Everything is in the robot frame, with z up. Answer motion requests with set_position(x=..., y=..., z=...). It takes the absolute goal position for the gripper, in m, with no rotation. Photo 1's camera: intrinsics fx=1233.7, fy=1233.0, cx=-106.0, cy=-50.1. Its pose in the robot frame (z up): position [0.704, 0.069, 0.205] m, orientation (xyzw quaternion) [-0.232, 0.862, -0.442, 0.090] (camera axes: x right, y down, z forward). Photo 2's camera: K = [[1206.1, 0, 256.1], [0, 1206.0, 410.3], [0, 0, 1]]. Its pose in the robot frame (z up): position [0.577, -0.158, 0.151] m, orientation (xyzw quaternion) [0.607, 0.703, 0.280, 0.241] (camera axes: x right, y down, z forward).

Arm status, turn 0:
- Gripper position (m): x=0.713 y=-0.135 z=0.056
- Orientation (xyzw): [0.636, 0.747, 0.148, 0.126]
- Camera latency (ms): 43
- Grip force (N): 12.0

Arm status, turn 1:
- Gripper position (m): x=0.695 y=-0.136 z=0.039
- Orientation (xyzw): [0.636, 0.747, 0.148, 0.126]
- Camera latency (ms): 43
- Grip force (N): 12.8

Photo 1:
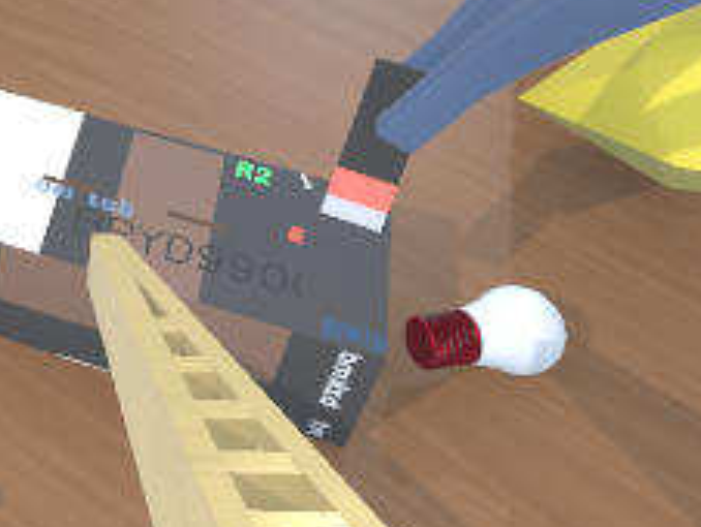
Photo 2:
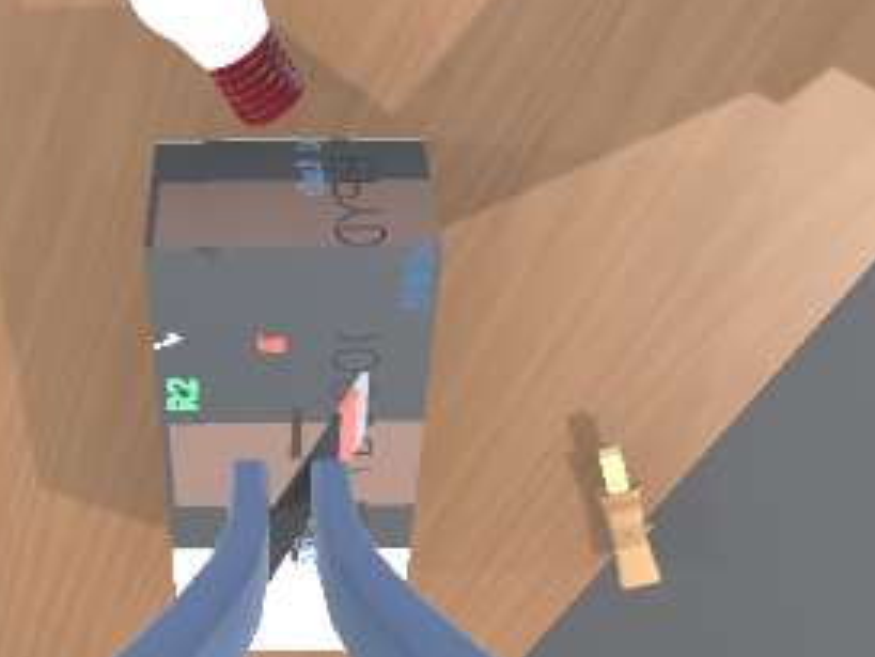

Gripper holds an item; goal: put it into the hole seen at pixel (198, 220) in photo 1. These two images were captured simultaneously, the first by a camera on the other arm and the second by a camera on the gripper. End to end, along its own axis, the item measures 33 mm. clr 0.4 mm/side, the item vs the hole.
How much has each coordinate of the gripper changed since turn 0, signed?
x=-0.018 y=-0.001 z=-0.017
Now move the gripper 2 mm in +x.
set_position(x=0.697, y=-0.136, z=0.039)
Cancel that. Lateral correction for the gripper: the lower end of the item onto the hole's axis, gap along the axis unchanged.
set_position(x=0.723, y=-0.141, z=0.039)
